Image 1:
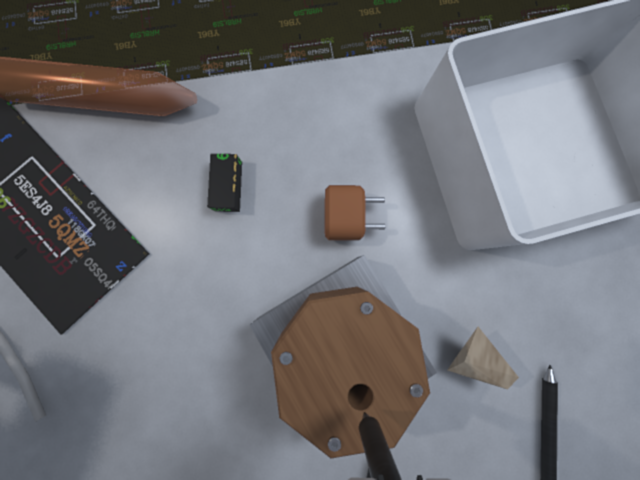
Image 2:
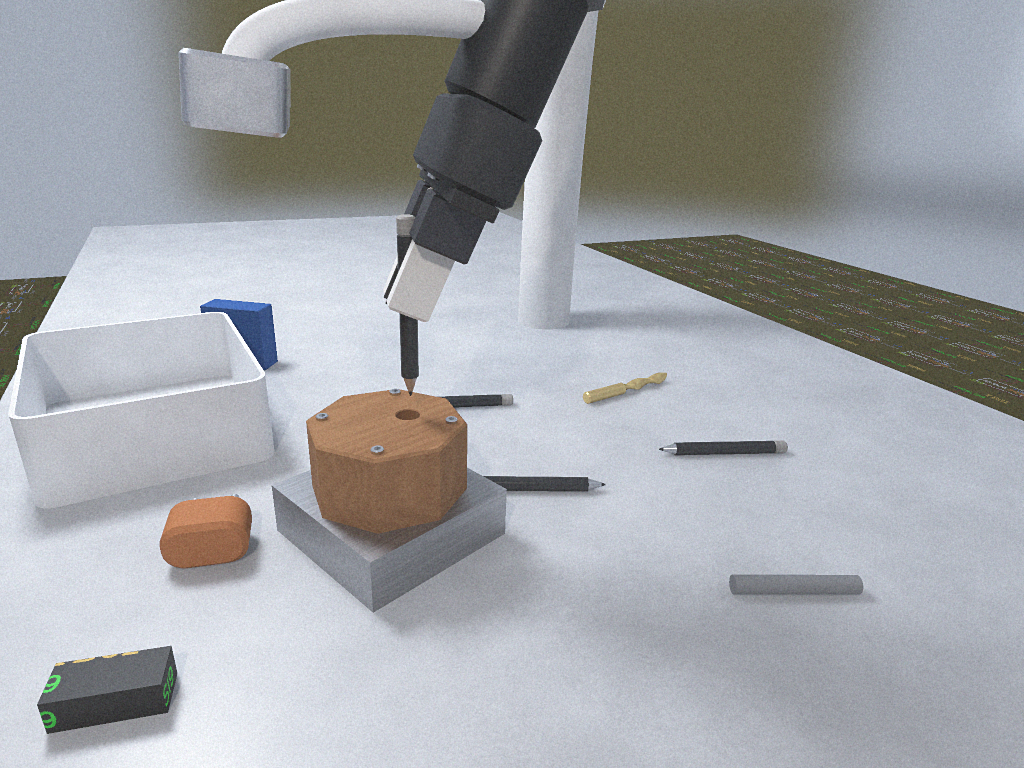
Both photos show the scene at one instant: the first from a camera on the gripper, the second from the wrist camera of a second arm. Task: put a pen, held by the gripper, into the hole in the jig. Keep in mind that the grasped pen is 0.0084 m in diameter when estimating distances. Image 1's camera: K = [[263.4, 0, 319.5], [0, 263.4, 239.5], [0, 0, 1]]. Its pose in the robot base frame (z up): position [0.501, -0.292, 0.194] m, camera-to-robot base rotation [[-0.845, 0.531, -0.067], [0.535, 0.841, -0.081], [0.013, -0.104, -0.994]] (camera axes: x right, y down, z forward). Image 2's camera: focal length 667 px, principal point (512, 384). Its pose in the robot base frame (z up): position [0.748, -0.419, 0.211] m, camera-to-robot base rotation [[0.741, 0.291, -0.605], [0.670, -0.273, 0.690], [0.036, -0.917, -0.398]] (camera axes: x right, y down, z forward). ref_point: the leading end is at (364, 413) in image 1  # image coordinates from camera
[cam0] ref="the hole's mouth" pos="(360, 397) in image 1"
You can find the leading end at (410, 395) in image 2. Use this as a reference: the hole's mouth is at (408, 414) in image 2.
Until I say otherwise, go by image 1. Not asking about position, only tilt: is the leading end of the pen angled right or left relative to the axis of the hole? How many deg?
0 degrees
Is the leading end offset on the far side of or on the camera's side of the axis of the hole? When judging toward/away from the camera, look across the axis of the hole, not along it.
Far side
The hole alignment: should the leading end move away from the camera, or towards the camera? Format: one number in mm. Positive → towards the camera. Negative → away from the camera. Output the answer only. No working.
+1
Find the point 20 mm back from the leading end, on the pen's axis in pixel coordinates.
(374, 444)
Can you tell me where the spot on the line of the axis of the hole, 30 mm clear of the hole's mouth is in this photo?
(374, 439)
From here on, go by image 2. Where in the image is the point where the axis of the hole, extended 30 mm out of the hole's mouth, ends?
(406, 357)
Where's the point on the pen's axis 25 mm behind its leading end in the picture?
(409, 347)
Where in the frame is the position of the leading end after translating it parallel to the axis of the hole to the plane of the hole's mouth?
(411, 414)
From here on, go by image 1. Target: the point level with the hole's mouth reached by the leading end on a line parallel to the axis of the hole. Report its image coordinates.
(360, 401)
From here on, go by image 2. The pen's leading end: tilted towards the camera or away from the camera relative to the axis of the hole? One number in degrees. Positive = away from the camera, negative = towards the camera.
0
